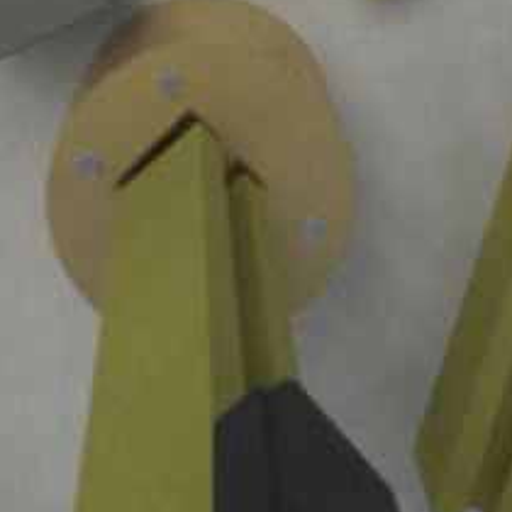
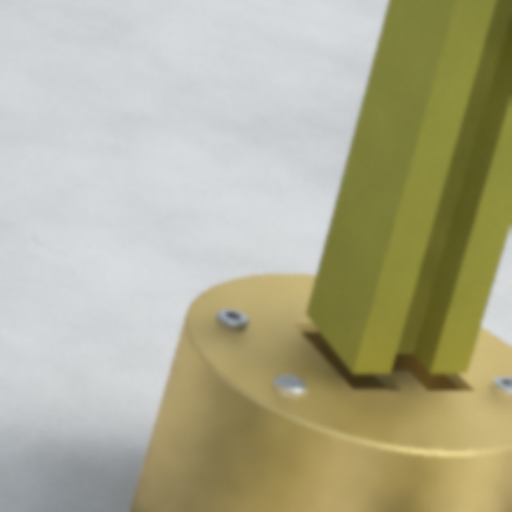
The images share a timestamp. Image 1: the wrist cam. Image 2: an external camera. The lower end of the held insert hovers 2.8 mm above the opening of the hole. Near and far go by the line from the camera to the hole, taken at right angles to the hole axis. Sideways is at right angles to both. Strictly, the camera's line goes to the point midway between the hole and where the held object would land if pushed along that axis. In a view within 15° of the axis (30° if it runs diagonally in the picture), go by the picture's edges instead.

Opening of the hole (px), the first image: [189, 186]
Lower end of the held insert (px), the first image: [193, 194]
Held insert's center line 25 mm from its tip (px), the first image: [195, 267]
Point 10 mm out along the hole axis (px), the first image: [188, 210]
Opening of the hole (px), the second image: [382, 356]
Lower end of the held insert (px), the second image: [385, 343]
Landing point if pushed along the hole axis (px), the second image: [380, 358]
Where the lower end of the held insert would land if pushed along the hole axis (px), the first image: [193, 187]
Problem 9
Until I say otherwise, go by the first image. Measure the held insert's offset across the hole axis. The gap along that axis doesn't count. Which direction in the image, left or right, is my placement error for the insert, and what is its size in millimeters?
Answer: Right, 1 mm
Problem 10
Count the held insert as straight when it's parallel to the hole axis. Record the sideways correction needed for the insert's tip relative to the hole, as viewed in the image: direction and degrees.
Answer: Right, 1.9°
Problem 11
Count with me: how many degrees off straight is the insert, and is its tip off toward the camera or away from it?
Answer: 1.6 degrees, toward the camera.
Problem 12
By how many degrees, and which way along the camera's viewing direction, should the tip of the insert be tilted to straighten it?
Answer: 1.6° away from the camera
